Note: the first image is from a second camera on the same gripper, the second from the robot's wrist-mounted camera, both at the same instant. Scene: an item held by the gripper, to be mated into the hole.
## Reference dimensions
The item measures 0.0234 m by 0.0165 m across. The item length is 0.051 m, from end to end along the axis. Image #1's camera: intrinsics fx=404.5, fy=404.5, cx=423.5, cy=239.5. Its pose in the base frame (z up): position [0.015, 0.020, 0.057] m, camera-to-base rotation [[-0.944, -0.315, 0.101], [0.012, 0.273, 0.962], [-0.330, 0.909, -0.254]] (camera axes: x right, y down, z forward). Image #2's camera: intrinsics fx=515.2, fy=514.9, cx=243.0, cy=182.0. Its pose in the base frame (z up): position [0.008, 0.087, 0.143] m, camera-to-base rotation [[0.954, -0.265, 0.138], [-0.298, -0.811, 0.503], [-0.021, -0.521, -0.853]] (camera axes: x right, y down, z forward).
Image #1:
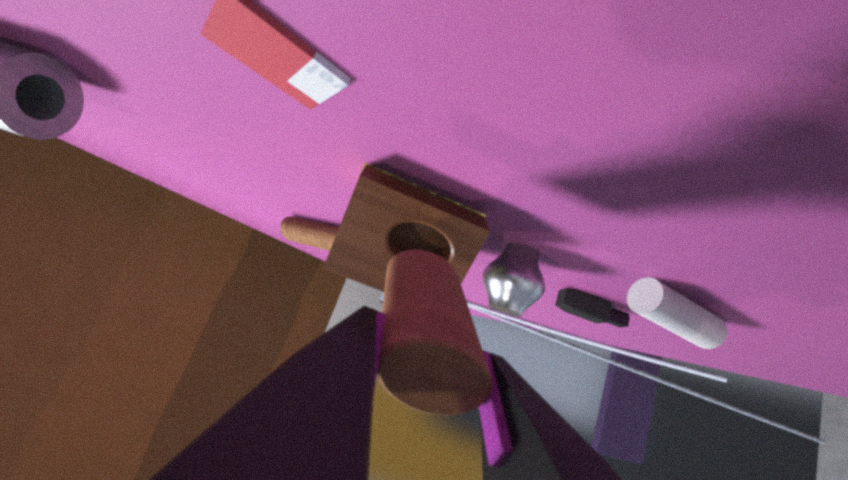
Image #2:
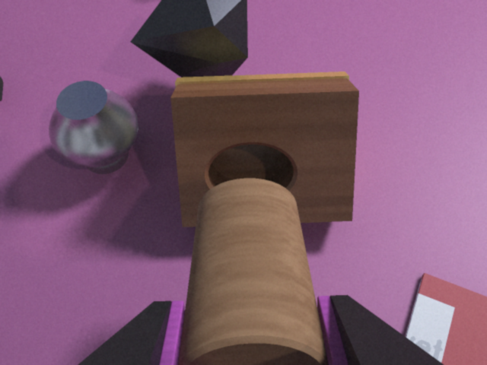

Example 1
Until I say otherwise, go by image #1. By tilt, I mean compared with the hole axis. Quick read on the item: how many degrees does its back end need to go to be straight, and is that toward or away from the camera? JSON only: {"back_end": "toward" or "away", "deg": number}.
{"back_end": "away", "deg": 5}
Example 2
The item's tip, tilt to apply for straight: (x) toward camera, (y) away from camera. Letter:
x
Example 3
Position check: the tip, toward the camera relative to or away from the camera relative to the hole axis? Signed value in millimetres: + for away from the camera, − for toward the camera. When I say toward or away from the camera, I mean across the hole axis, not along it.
1
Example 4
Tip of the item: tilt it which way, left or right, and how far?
2° to the right
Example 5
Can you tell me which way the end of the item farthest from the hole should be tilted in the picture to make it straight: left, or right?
Left
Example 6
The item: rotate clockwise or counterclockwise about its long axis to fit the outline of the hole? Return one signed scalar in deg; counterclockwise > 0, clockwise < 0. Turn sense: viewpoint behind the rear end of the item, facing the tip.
0
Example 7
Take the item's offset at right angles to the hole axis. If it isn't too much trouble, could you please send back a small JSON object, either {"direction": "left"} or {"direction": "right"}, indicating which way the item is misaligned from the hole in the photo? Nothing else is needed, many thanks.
{"direction": "right"}
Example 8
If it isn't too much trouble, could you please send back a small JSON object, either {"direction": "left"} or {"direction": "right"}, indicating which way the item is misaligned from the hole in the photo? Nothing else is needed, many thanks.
{"direction": "right"}
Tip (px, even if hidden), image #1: (423, 275)
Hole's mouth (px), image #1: (419, 247)
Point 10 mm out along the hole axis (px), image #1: (419, 259)
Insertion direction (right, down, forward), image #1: [0.00, -0.39, 0.92]
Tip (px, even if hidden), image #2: (247, 207)
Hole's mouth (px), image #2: (251, 174)
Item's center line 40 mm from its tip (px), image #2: (251, 328)
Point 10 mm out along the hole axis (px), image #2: (252, 188)
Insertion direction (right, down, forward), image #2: [-0.01, -0.39, 0.92]
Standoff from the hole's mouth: 21 mm
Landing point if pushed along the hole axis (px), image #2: (246, 174)
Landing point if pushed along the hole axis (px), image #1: (423, 248)
